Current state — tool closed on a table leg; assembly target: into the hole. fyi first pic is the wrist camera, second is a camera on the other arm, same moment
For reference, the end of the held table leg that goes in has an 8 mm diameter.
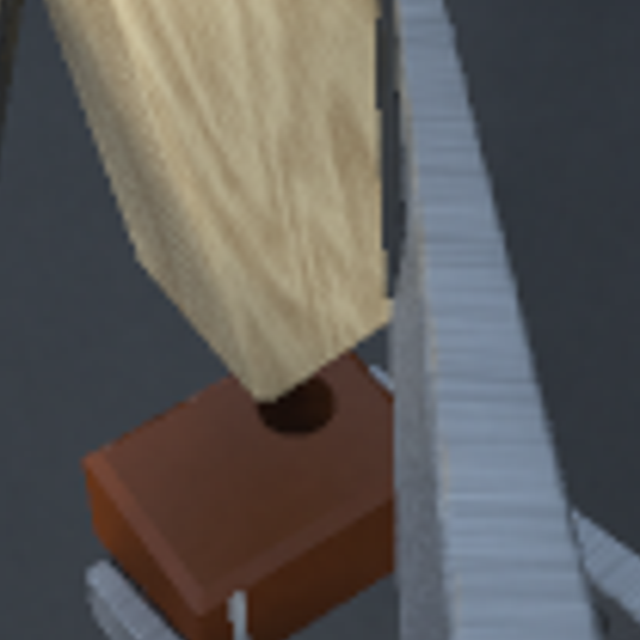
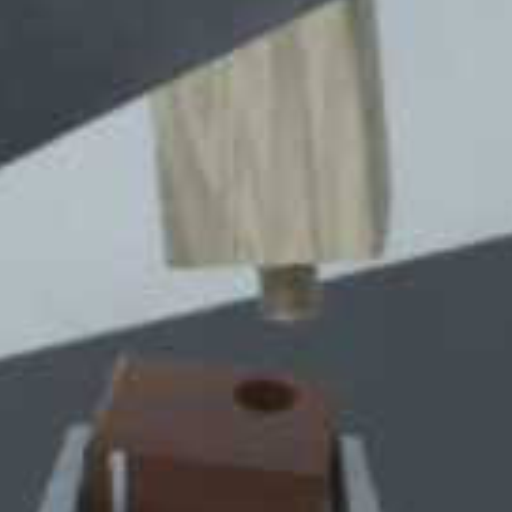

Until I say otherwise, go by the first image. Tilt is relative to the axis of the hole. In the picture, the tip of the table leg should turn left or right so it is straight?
left
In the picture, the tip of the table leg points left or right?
right
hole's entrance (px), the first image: x=296, y=403
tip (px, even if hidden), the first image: x=325, y=319
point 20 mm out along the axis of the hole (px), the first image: x=290, y=284
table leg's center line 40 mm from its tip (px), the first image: x=226, y=48
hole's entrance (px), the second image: x=265, y=395
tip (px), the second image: x=291, y=310
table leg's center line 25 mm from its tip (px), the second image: x=274, y=109
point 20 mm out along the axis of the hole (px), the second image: x=276, y=262
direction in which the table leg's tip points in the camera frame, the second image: [0.09, 0.86, 0.50]
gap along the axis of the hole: 15 mm
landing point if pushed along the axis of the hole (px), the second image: x=282, y=406
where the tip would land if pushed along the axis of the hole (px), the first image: x=327, y=405
